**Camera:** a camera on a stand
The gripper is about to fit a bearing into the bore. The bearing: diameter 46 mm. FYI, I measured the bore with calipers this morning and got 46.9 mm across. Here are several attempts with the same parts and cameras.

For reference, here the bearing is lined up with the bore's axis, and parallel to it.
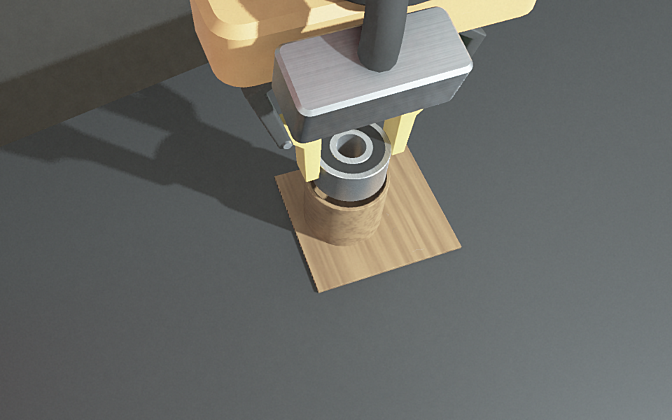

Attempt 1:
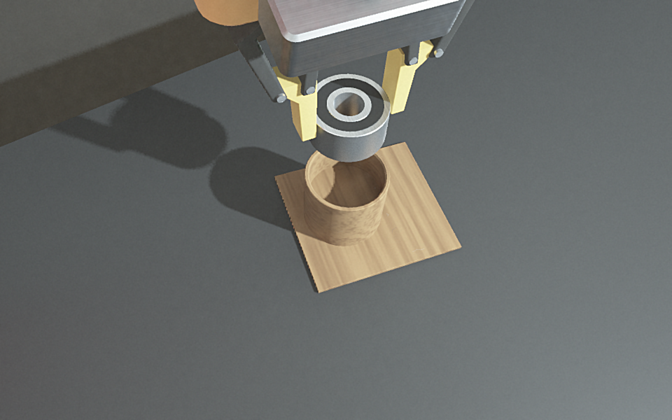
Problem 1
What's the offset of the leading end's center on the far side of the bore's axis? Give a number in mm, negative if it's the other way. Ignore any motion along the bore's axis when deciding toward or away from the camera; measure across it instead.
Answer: 13
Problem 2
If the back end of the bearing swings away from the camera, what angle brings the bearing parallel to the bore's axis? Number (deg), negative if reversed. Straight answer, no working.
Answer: 1
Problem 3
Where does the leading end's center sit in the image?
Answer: (346, 130)
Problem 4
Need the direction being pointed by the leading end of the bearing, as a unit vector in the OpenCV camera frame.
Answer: [-0.04, 0.52, 0.85]
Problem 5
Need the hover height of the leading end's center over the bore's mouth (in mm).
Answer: 26

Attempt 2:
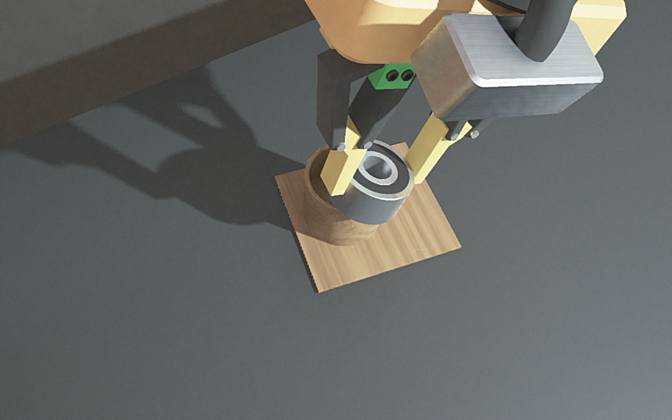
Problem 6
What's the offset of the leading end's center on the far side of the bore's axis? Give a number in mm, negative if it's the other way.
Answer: -17
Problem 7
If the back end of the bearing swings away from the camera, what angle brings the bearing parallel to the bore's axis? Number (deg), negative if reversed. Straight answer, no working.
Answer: -11
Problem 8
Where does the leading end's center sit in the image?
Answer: (362, 193)
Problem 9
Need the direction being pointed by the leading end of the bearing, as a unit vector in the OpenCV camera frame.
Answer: [-0.33, 0.61, 0.72]
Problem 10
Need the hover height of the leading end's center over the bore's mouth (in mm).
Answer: 8

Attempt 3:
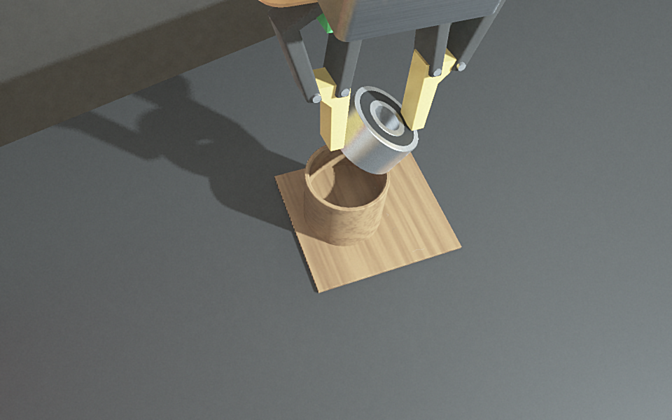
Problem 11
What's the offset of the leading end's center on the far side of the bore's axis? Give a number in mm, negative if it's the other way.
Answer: 9
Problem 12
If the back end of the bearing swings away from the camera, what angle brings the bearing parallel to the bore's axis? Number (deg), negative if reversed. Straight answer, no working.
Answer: -12
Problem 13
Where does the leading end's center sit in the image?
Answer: (363, 141)
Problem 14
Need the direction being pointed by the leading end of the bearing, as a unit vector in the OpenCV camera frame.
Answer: [-0.58, 0.52, 0.63]
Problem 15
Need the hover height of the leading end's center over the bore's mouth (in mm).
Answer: 22

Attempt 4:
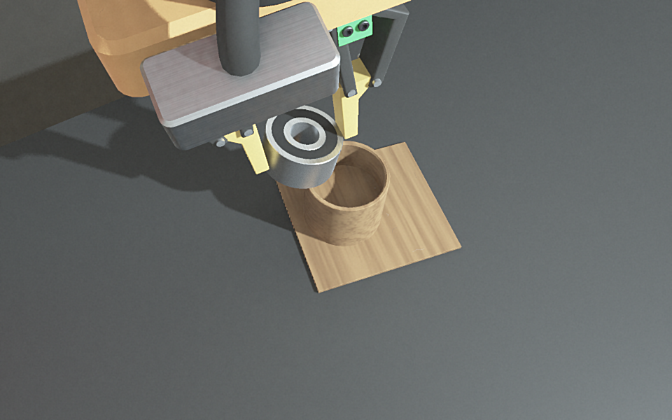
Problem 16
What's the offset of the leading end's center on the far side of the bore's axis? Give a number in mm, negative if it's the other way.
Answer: 6
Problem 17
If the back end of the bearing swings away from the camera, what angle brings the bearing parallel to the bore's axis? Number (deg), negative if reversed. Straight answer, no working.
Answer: -5
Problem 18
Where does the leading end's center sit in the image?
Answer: (297, 158)
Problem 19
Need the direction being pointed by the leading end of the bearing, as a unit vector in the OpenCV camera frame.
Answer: [-0.24, 0.57, 0.79]
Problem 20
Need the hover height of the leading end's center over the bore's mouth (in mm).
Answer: 5

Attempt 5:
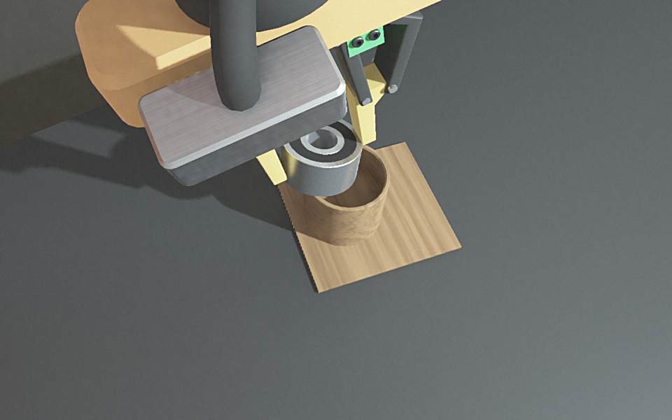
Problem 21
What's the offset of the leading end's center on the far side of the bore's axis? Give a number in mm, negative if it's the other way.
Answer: -6
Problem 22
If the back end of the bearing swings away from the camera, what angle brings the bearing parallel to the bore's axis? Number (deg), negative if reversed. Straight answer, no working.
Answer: -11
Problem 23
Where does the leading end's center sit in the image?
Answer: (317, 168)
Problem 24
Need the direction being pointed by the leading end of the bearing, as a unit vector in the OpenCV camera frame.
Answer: [-0.13, 0.67, 0.73]
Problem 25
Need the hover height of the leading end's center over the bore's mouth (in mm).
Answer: 11

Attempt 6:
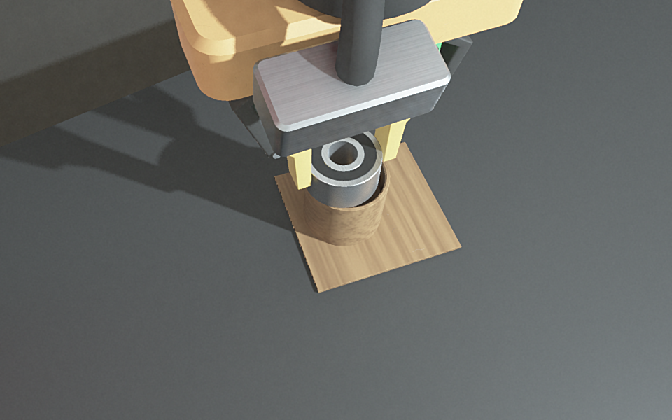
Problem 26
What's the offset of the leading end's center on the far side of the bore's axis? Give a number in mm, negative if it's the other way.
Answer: -2
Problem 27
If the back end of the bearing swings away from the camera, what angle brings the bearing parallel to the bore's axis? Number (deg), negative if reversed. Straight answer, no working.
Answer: 0
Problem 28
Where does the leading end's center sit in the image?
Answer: (340, 175)
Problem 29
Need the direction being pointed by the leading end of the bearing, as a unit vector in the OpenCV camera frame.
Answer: [-0.04, 0.53, 0.85]
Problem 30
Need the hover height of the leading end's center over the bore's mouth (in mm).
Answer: 1

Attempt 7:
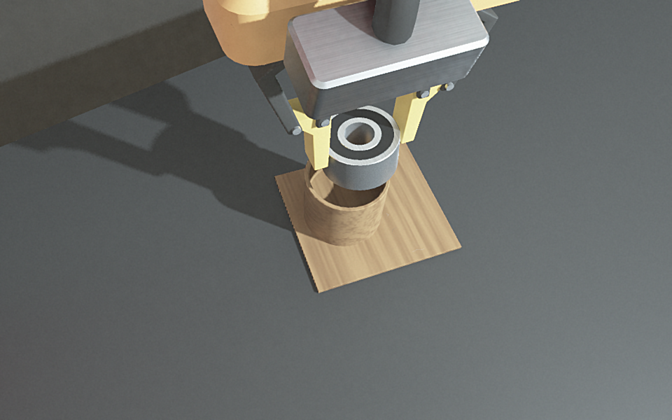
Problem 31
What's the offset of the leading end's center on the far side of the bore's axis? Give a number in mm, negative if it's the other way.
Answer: 3
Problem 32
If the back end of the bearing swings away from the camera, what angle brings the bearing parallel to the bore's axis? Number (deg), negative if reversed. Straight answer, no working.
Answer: -2
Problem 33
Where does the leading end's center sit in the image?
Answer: (359, 159)
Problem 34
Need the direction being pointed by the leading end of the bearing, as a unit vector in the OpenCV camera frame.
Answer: [0.02, 0.57, 0.82]
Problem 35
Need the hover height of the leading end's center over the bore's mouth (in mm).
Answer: 12
